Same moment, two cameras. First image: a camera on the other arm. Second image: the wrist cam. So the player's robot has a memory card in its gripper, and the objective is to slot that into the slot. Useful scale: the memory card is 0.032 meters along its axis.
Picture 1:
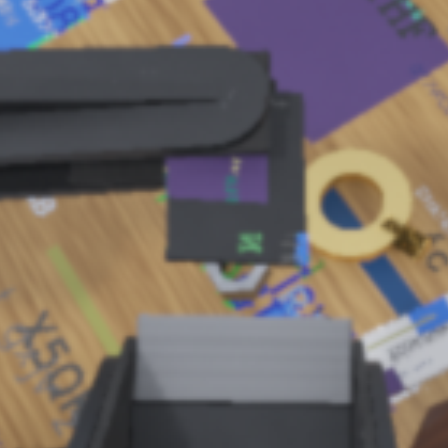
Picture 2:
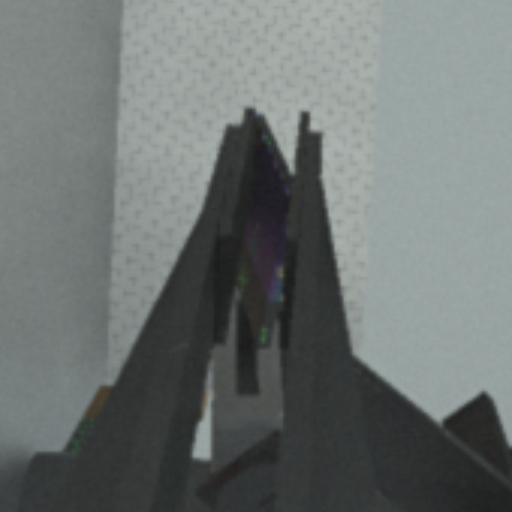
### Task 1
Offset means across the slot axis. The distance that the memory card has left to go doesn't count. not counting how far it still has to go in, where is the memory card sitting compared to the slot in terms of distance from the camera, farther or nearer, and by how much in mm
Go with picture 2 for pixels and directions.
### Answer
nearer, 1.9 mm

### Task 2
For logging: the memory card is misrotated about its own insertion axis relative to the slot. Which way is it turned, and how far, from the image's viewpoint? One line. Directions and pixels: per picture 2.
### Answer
counterclockwise 13 degrees

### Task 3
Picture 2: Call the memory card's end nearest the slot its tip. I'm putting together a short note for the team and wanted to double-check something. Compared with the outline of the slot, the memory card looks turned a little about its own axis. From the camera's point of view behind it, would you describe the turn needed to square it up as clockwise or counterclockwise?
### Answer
Clockwise

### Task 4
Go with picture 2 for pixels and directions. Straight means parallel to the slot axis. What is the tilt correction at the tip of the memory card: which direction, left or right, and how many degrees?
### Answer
Right, 6°

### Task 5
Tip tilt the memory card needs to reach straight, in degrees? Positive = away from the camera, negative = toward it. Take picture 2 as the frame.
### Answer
-2°

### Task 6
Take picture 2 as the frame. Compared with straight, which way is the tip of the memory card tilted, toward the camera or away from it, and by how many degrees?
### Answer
Away from the camera, 2°

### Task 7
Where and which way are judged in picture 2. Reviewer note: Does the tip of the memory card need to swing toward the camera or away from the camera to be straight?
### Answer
The tip needs to swing 2° toward the camera.

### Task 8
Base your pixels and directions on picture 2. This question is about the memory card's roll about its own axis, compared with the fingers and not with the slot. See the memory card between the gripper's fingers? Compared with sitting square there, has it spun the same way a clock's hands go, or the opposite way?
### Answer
It has spun the opposite way to a clock's hands, by 19°.

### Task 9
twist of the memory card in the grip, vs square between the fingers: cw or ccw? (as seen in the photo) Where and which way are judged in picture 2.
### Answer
ccw
